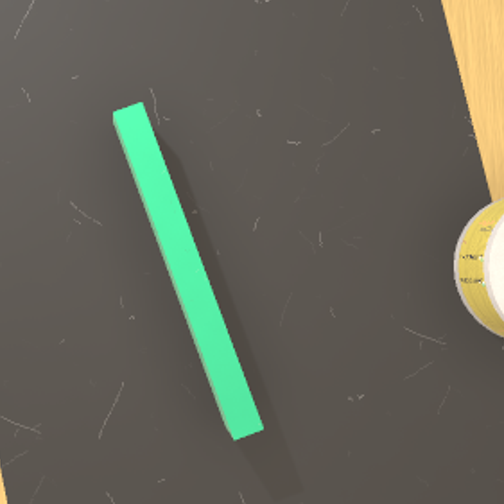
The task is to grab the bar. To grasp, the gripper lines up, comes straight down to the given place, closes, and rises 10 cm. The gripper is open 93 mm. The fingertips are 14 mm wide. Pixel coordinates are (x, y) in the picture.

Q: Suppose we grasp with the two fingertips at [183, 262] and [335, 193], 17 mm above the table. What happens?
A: A finger hits the bar on the way in.
